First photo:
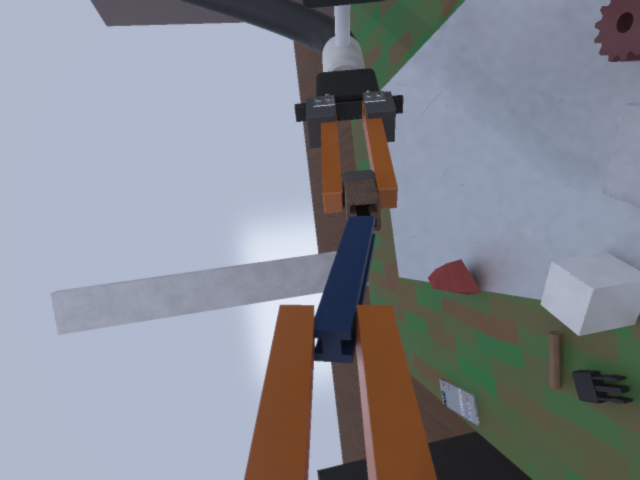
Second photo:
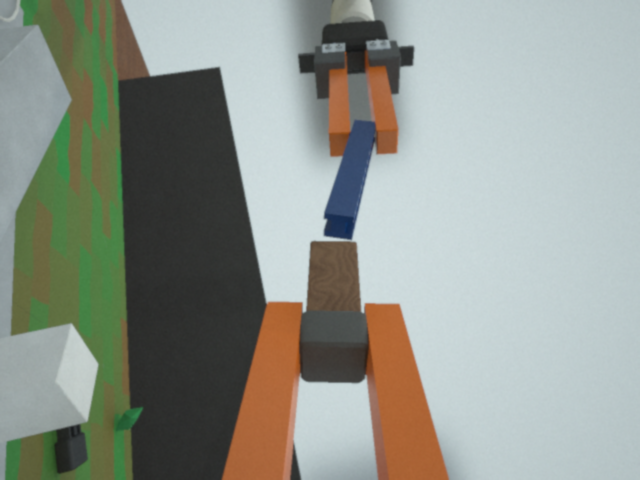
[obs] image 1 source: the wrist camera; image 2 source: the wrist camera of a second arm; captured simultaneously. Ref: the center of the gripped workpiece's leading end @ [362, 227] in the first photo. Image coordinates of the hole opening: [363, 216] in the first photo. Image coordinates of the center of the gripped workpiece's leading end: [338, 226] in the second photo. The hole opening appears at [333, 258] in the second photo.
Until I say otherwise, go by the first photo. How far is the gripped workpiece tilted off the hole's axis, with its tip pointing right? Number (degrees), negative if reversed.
+10

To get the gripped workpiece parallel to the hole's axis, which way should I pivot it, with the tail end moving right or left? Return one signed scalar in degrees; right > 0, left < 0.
+10

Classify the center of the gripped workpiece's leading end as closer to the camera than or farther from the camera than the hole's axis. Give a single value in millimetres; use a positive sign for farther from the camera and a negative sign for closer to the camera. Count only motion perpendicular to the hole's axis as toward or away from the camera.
-2.4

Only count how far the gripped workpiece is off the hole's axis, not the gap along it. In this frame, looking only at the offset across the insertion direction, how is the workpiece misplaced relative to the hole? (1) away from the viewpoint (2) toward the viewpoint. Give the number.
2

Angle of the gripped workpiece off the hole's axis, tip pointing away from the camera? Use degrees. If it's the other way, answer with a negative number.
+2

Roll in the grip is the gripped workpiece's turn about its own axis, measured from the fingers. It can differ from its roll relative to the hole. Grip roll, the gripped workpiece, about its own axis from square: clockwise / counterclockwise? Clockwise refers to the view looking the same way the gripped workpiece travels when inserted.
counterclockwise

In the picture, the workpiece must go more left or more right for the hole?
More right

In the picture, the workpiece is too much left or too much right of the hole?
Too much left
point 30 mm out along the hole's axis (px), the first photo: [368, 240]
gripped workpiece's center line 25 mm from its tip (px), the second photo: [346, 195]
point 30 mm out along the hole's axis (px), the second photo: [333, 215]
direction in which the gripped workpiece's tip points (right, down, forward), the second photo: [-0.20, 0.64, -0.74]
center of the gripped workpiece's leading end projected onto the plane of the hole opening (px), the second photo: [338, 254]
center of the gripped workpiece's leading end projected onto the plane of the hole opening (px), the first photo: [359, 213]
